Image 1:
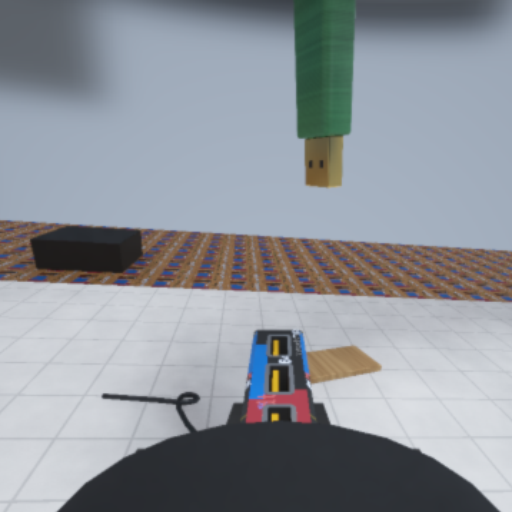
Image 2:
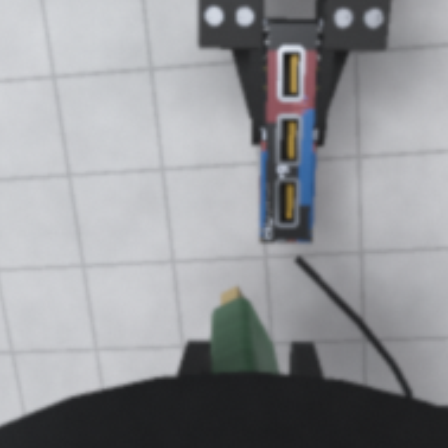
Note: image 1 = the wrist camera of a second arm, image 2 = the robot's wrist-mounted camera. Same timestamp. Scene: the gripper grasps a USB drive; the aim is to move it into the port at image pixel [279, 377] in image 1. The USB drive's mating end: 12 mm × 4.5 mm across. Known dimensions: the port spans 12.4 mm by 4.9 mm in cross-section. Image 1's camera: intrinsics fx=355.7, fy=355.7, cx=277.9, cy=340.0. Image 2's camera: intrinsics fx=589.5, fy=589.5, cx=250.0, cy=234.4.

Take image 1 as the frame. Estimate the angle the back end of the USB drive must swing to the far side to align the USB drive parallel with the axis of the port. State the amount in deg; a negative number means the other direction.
2.3

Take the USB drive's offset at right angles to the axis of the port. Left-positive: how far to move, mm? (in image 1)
9.9 mm

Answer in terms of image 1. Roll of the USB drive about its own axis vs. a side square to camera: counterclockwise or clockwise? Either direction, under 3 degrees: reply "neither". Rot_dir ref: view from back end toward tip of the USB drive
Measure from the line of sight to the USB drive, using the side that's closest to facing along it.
Counterclockwise

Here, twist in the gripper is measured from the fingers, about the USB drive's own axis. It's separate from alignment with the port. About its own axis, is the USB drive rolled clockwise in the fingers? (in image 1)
No

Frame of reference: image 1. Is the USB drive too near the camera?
No

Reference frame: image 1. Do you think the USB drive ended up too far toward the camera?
No

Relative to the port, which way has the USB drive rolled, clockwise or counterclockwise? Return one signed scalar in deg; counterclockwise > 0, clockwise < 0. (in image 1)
27.4

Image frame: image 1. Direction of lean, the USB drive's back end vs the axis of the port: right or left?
Left

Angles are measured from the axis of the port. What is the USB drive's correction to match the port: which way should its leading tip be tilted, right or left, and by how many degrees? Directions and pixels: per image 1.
Left, 3.0 degrees
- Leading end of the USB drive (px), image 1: [322, 186]
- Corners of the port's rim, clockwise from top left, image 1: [269, 365], [288, 365], [290, 392], [268, 392]
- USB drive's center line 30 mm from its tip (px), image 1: [323, 51]
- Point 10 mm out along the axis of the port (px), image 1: [279, 340]
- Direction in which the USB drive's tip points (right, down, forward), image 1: [0.06, 0.88, 0.46]
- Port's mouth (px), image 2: [288, 140]
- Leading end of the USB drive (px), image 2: [241, 311]
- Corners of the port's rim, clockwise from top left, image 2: [280, 117], [298, 118], [296, 162], [279, 162]
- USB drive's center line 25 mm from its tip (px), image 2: [245, 359]
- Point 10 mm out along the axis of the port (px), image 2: [291, 144]
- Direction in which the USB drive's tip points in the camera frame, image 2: [-0.05, -0.24, 0.97]
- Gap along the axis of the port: 41.5 mm
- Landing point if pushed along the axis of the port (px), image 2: [244, 256]
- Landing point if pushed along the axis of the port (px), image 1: [316, 323]

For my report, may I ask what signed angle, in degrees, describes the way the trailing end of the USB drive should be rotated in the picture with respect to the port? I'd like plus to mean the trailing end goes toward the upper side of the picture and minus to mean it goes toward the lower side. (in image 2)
-2.0°

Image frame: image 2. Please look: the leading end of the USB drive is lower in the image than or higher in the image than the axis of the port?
Lower

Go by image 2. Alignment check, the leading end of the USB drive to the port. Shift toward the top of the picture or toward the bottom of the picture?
Up
